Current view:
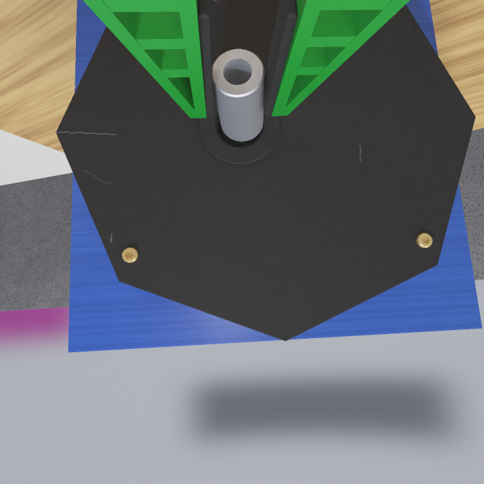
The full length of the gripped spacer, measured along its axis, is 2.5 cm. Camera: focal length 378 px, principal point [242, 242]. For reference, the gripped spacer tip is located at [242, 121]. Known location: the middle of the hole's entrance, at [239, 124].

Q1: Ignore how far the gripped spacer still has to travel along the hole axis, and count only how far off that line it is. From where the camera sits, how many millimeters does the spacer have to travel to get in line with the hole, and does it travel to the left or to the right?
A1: 1 mm, to the left
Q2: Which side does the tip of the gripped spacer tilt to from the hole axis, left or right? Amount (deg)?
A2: 4 degrees right
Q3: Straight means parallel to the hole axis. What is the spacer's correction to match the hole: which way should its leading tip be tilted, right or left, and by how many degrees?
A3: Left, 4 degrees
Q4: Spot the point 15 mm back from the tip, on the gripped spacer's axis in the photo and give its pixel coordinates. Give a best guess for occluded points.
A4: [239, 94]
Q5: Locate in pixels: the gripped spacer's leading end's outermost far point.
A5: [243, 102]
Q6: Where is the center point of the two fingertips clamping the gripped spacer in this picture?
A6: [238, 103]
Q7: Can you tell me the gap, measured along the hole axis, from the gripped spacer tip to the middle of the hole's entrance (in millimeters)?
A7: 2
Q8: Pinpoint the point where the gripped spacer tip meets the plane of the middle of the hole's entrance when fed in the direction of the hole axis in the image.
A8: [241, 124]
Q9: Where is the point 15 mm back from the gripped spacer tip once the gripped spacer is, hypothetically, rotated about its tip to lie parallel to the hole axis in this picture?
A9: [243, 94]
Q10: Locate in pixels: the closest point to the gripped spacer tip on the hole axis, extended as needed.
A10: [239, 122]
